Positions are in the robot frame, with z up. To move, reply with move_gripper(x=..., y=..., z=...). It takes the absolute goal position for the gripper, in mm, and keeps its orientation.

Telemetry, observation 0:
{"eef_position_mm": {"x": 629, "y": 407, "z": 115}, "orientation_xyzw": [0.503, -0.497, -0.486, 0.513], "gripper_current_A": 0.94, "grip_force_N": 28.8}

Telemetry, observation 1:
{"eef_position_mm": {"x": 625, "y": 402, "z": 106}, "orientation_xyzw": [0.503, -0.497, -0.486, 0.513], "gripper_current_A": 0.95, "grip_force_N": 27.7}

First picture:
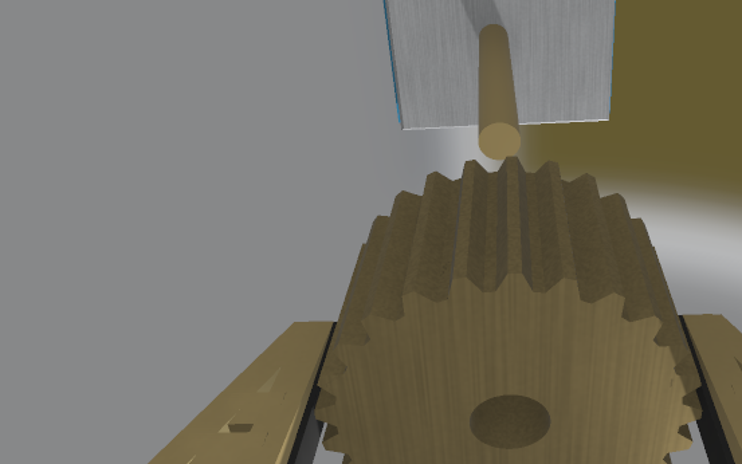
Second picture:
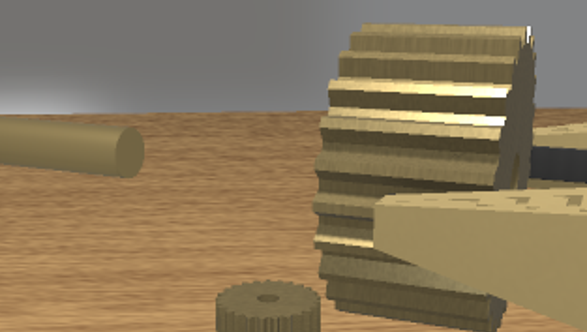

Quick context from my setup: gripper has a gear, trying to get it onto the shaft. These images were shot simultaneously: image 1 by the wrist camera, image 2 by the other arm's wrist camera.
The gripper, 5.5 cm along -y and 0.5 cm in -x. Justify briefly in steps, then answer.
Now at {"x": 625, "y": 402, "z": 106}
Move by {"x": -5, "y": -55, "z": 0}
x: 625 - 5 = 620
y: 402 - 55 = 347
z: 106 + 0 = 106
Answer: move_gripper(x=620, y=347, z=106)
